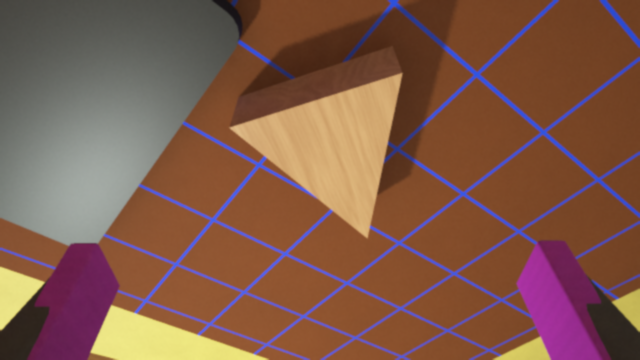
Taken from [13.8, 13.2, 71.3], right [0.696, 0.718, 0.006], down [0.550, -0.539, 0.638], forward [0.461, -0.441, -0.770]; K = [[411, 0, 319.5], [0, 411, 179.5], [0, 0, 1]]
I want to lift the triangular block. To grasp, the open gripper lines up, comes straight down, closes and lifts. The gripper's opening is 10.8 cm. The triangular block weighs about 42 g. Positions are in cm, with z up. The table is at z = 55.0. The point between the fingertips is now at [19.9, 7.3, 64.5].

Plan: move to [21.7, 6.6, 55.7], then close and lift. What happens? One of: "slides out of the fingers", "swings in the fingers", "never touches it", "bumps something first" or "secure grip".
secure grip
